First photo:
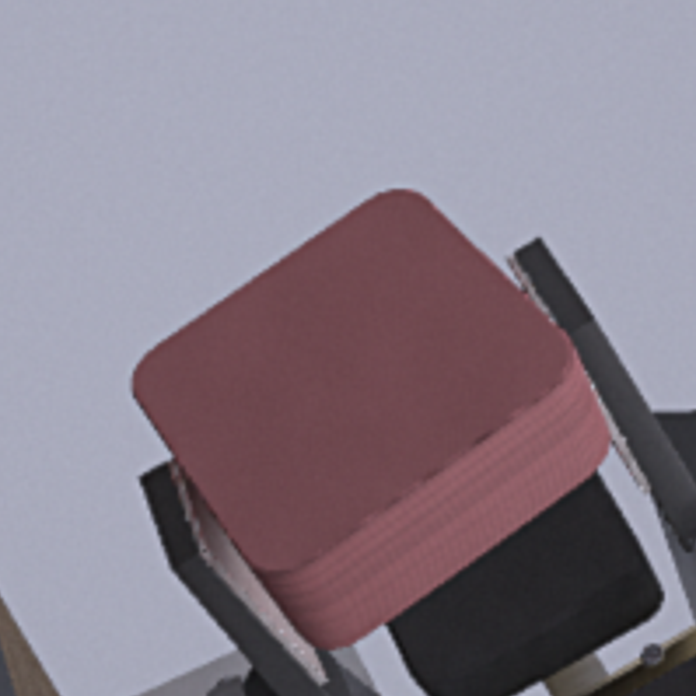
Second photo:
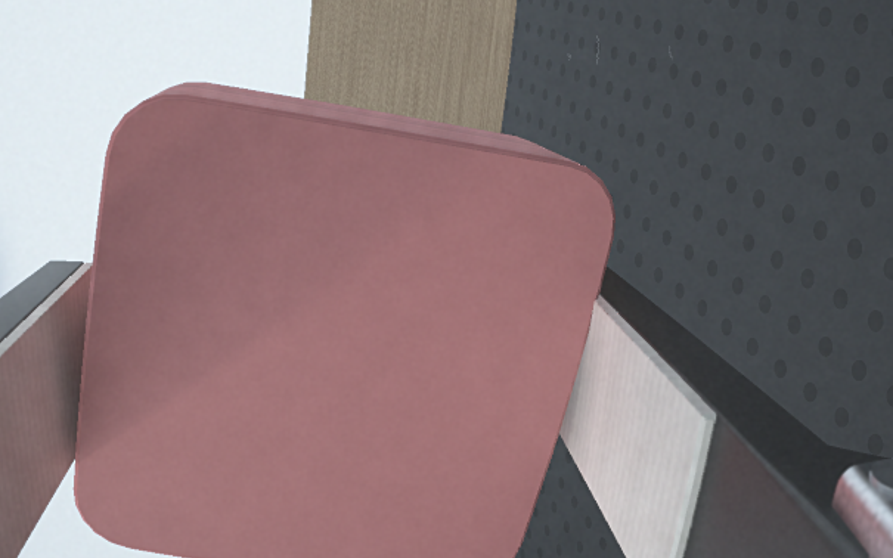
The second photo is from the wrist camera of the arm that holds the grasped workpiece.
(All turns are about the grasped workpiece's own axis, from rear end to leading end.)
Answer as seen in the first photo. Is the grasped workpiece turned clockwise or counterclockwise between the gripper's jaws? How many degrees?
Counterclockwise, 10 degrees

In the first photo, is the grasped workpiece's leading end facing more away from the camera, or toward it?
Toward

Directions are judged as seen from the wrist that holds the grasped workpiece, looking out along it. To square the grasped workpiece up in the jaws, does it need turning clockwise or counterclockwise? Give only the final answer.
Counterclockwise
